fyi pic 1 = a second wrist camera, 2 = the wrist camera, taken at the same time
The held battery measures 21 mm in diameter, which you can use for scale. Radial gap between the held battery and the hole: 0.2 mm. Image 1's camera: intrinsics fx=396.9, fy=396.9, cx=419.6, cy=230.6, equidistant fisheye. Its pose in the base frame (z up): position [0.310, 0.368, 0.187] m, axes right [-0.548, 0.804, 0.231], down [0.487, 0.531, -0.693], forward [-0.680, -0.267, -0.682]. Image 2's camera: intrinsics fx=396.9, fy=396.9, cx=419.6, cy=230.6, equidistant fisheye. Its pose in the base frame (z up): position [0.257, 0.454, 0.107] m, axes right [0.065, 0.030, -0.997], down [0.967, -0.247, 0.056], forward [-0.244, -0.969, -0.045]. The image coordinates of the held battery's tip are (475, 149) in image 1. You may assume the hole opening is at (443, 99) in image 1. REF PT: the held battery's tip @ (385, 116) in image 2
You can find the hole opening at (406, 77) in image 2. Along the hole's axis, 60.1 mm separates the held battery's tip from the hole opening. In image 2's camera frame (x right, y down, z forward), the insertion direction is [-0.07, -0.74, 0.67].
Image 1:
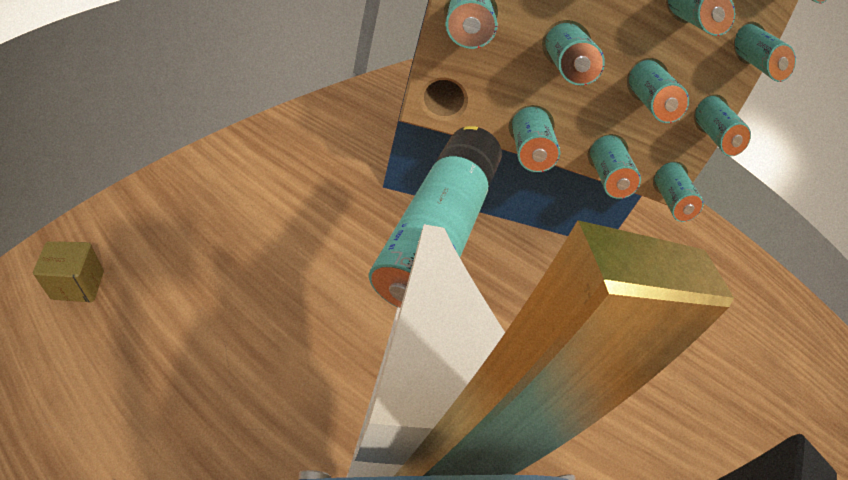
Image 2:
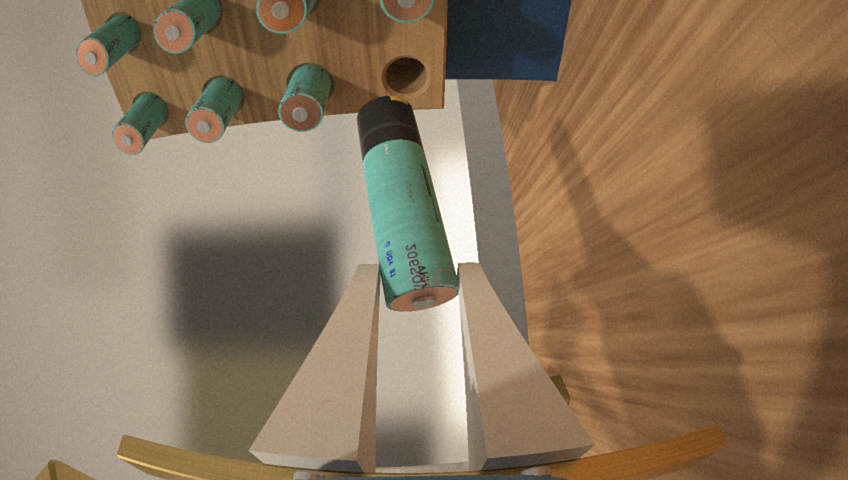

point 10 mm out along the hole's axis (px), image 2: (407, 86)
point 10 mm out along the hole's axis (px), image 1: (442, 107)
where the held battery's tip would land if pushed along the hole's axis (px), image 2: (385, 54)
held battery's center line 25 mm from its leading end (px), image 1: (455, 188)
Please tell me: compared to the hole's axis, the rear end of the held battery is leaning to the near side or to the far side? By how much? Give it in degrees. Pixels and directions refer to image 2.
15 degrees to the far side
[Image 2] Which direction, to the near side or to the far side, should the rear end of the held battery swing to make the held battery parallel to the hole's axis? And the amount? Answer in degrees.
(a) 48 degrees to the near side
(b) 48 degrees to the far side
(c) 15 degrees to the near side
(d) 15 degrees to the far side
c
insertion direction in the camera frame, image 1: [0.11, -0.68, 0.73]
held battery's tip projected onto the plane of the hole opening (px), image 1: (474, 89)
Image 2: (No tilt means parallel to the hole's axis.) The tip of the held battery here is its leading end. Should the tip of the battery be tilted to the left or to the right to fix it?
The tip should be tilted to the right.
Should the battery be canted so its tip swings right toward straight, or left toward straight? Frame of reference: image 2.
Right
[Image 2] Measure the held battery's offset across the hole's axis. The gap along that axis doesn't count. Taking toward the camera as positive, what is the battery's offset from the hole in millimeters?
13.6 mm
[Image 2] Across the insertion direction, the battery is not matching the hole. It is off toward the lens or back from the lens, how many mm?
Toward the lens, 13.6 mm.
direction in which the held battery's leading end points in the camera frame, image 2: [-0.20, -0.87, 0.45]
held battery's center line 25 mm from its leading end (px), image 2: (396, 169)
